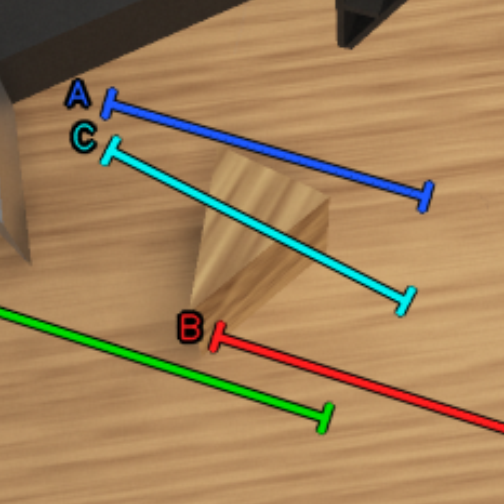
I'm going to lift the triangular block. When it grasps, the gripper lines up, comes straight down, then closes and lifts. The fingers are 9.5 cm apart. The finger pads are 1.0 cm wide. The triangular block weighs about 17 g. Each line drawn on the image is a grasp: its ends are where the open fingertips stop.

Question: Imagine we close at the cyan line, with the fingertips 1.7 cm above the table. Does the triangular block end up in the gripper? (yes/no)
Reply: yes
